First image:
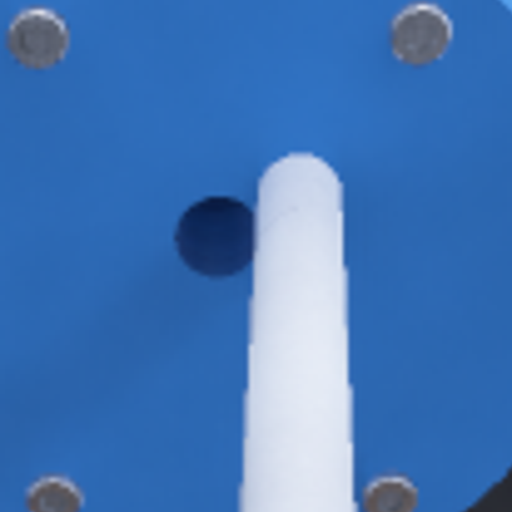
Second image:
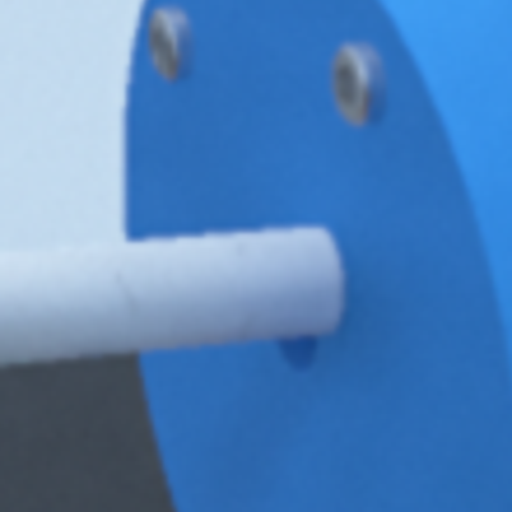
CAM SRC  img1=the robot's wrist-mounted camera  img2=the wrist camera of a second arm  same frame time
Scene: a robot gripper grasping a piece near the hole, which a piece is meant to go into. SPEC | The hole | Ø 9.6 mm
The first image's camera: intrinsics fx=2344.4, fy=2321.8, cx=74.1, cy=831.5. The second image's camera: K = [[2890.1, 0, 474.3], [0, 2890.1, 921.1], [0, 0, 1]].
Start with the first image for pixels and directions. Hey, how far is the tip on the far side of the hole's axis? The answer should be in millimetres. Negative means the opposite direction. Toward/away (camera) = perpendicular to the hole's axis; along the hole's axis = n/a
-4

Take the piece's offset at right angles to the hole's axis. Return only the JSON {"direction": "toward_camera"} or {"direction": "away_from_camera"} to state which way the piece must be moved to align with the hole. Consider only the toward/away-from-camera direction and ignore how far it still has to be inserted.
{"direction": "away_from_camera"}
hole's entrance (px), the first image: [218, 237]
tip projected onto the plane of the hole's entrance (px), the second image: [328, 279]
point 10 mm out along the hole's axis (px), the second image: [191, 340]
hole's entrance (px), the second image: [292, 320]

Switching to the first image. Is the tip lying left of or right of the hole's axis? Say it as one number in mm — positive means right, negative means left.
9

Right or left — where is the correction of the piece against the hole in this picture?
Left
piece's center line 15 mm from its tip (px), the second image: [159, 294]

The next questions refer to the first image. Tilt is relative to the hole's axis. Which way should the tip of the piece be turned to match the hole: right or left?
Left

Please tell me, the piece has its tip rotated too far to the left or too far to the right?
Too far to the right.
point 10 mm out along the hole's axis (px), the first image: [219, 275]
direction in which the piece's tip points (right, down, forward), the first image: [0.08, -0.54, 0.84]
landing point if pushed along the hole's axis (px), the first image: [299, 193]
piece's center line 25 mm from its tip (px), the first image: [298, 272]
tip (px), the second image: [322, 280]
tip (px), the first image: [299, 195]

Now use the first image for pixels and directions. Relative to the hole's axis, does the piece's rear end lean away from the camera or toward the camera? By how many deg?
5° toward

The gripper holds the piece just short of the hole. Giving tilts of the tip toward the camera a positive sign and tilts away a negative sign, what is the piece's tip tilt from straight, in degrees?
-5°
